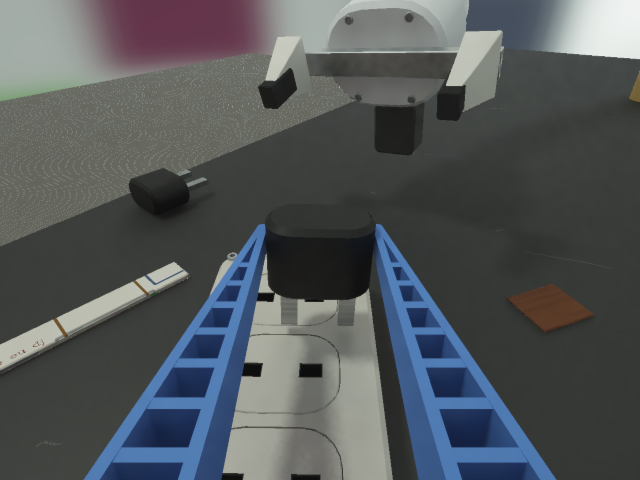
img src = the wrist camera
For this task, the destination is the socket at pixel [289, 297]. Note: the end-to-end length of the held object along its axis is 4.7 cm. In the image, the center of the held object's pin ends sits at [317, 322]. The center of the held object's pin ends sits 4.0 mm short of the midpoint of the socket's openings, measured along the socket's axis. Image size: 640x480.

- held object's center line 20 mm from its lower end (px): [318, 281]
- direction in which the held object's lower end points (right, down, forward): [-0.03, 0.87, 0.50]
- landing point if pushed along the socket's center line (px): [317, 329]
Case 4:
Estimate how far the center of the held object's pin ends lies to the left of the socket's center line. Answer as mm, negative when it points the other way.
-11.2
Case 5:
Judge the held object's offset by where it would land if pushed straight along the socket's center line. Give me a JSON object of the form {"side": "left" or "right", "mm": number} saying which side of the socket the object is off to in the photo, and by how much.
{"side": "right", "mm": 11.2}
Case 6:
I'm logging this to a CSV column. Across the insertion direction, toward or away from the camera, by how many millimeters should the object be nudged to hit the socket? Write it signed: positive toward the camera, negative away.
-20.5
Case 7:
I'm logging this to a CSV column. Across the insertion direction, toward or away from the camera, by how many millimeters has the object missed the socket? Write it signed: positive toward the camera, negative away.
20.5
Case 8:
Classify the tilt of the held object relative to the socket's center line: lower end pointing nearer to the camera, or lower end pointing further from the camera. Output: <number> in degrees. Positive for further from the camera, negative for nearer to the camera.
-4
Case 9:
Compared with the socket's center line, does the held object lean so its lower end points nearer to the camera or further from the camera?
nearer
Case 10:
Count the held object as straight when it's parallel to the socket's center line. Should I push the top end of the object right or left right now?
Left
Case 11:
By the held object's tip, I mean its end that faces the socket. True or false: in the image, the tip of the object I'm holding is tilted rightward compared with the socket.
False
